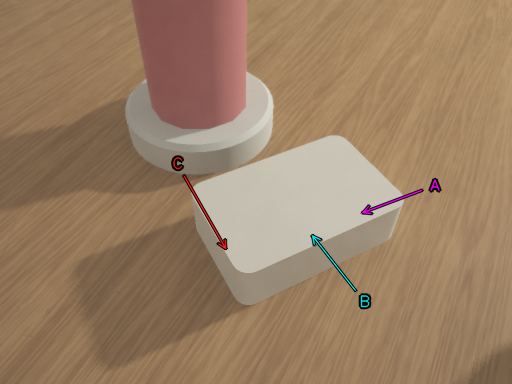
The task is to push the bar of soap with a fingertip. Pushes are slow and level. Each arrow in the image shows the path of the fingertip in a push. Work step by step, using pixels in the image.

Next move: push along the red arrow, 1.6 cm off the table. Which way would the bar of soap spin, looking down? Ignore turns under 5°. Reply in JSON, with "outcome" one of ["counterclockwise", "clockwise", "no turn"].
Center of mass: [295, 212]
Path: [184, 175] to [225, 248]
Looking along the push, its line passes 4.0 cm right of the center of mass.
Pushing on the right turns it counterclockwise.
Answer: {"outcome": "counterclockwise"}
